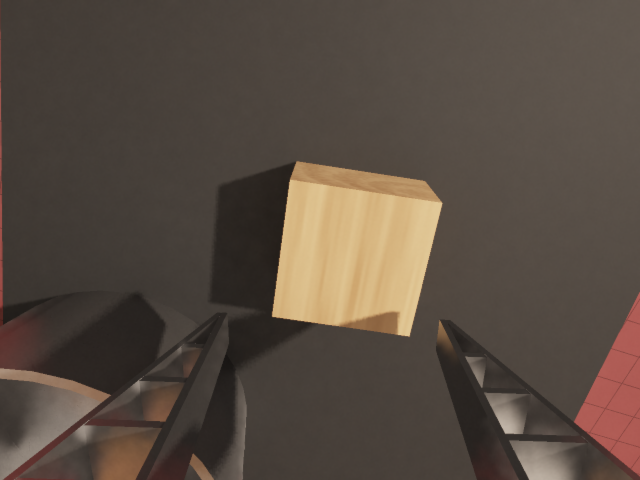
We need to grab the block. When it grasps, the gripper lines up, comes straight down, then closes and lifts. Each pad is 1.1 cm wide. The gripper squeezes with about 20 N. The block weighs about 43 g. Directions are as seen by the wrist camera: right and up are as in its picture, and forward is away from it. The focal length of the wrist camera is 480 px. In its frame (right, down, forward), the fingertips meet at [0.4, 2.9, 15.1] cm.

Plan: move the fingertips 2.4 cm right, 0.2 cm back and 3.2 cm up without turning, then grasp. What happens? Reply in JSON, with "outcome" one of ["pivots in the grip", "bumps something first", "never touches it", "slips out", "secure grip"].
{"outcome": "never touches it"}
